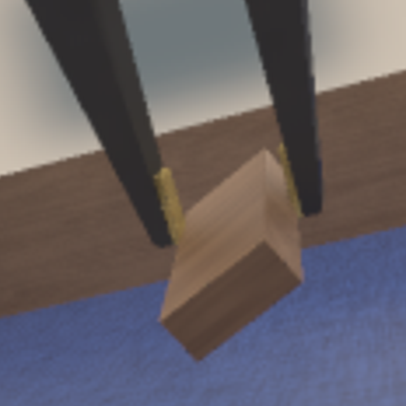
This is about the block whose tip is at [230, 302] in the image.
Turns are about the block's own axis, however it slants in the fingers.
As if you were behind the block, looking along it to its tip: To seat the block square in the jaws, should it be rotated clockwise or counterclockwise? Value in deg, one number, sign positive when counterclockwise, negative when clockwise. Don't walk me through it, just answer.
25
